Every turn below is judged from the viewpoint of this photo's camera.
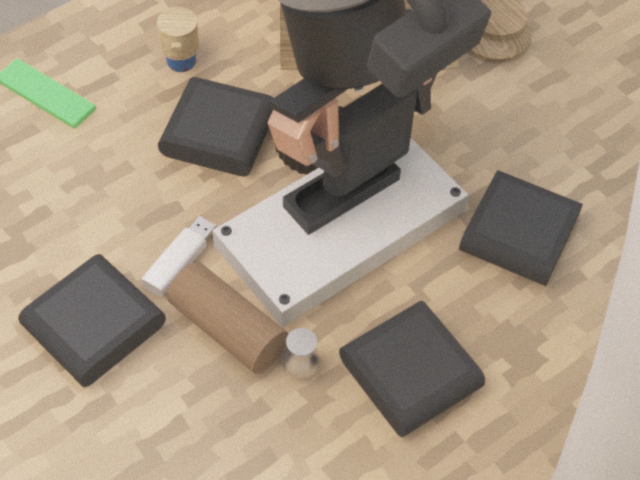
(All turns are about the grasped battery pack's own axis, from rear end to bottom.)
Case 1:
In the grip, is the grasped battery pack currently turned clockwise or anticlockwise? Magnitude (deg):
3 degrees clockwise
